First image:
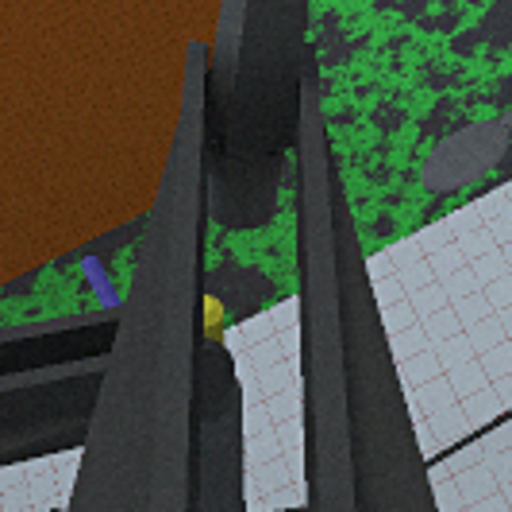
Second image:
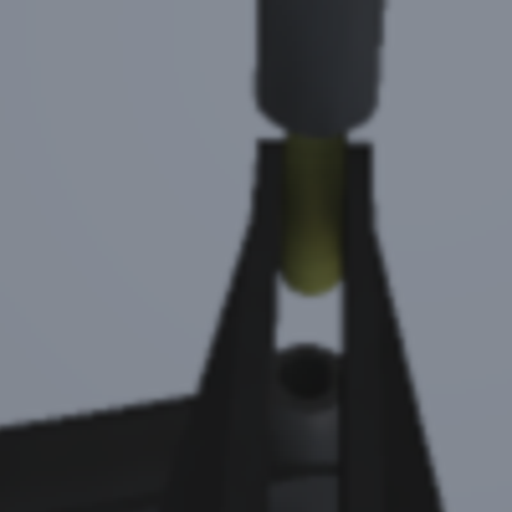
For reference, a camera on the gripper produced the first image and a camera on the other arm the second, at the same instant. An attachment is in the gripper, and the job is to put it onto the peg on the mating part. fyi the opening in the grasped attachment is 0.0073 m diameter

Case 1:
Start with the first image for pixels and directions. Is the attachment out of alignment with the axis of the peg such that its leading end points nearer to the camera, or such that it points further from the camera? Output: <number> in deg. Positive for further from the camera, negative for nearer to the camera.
0.0
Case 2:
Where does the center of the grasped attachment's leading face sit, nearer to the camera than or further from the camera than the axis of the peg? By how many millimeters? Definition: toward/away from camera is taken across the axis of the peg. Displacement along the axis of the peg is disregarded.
2.0 mm further
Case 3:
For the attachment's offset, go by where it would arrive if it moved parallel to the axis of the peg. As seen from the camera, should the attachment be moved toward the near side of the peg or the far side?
near
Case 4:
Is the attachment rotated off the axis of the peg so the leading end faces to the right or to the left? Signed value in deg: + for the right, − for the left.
-5.2
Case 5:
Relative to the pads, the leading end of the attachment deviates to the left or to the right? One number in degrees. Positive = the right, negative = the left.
-5.1
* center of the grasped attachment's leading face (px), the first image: [239, 204]
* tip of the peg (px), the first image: [203, 305]
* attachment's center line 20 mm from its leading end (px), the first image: [251, 109]
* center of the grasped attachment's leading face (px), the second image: [307, 376]
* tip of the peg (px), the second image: [310, 285]
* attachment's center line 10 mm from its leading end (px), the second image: [304, 422]
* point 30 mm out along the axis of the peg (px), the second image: [304, 453]
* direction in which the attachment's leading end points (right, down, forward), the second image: [0.09, -0.77, -0.64]
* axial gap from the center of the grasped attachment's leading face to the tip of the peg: 22.7 mm
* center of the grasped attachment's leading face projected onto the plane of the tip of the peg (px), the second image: [311, 246]
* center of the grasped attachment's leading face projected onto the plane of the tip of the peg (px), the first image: [240, 295]
